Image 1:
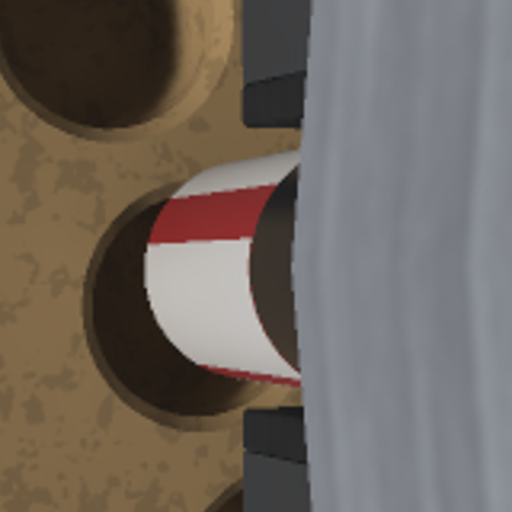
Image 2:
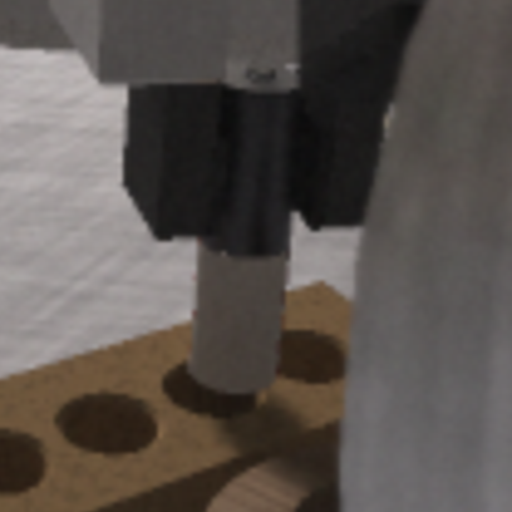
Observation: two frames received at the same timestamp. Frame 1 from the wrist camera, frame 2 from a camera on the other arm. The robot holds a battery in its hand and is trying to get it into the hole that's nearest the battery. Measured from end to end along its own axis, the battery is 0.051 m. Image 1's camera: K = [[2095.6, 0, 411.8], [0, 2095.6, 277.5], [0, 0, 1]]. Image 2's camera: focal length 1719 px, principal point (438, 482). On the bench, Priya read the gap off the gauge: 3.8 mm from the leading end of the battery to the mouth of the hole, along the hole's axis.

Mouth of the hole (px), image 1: (205, 305)
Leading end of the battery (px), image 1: (250, 269)
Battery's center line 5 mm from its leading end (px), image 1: (272, 269)
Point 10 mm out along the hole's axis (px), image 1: (258, 307)
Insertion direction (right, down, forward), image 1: [-0.42, 0.00, 0.91]
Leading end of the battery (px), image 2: (233, 373)
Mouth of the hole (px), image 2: (213, 387)
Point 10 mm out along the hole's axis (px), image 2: (219, 336)
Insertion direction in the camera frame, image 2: [-0.16, 0.80, 0.58]
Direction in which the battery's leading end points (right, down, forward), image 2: [-0.14, 0.84, 0.53]
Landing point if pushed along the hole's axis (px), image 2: (231, 392)
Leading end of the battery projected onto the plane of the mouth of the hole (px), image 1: (230, 269)
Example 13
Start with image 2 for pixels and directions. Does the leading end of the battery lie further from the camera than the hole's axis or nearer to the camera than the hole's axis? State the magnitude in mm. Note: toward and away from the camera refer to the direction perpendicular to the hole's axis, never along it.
0.8 mm nearer
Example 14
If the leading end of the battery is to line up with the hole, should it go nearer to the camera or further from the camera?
Further
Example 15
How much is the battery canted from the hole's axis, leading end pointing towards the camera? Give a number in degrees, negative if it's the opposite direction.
+4.0
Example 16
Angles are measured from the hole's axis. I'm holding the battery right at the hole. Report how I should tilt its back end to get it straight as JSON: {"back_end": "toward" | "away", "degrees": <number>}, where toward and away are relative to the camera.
{"back_end": "toward", "degrees": 4.0}
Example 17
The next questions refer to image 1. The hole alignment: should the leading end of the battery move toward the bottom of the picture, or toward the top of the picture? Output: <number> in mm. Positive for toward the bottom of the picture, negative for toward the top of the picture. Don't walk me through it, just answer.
+2.4
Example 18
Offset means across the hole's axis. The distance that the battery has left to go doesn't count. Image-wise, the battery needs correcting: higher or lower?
Lower
